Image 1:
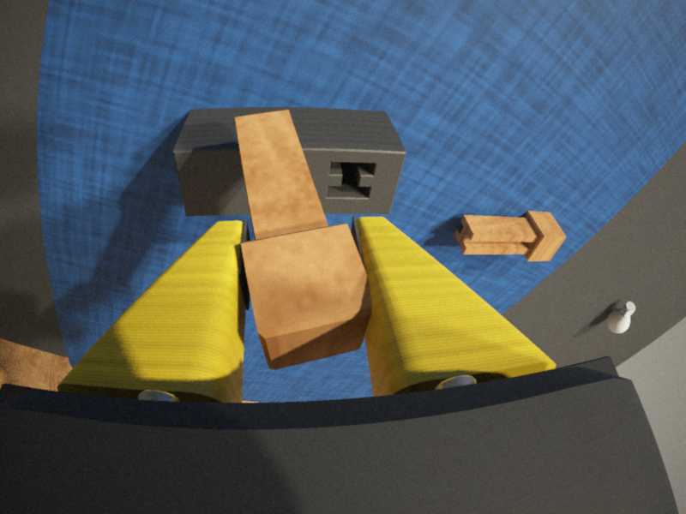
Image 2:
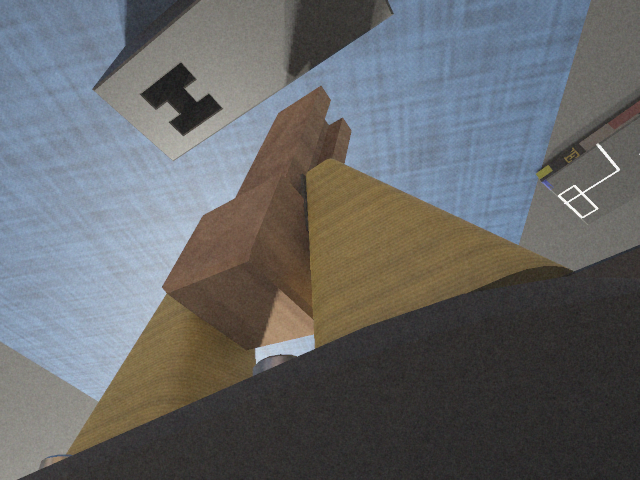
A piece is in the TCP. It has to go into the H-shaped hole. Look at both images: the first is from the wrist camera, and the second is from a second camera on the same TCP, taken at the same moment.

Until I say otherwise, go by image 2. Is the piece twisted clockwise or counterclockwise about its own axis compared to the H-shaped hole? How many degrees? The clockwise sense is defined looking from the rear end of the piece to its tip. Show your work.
Across its tip, its midline runs from (300, 100) to (329, 139)
Matched to the H-shaped hole, that would run from (301, 99) to (327, 140)
So it's rolled about 3° counterclockwise
So: Counterclockwise, 3°
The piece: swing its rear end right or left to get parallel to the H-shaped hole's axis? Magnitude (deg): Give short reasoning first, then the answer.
Tip at (315, 120)
50 mm back along its center line: (272, 240)
If it were straight, that would be at (326, 246)
The difference has a component of 52.4 px left
At about 4.83 px/mm, that's 52.4 / 4.83 = 10.8 mm
Its rear end leans asin(10.8 / 50) = 12° that way, so its tip points right
So: Right, 12°
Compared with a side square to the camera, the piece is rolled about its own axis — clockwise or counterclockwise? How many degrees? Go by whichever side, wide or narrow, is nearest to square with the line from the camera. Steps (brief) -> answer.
Across its tip, its midline runs from (300, 100) to (329, 139)
Square to the camera, that would run from (292, 111) to (338, 129)
So it's rolled about 36° clockwise
So: Clockwise, 36°
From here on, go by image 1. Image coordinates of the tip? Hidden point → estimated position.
(262, 132)
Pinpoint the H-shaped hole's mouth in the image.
(350, 181)
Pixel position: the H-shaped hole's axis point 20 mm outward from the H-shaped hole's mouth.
(359, 217)
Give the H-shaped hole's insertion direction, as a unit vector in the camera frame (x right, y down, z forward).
[-0.13, -0.75, 0.65]
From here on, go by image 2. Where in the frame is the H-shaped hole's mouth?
(182, 101)
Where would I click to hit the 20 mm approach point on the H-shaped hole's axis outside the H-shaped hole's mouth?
(167, 138)
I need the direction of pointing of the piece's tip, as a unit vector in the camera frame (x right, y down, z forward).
[0.17, -0.70, 0.69]
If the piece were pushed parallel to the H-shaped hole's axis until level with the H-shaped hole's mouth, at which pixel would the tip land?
(314, 108)
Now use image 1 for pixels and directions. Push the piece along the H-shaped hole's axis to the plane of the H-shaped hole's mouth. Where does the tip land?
(263, 122)
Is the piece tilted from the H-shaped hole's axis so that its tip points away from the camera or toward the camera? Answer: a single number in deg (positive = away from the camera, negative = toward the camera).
-9
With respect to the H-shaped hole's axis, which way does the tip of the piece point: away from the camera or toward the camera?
Toward
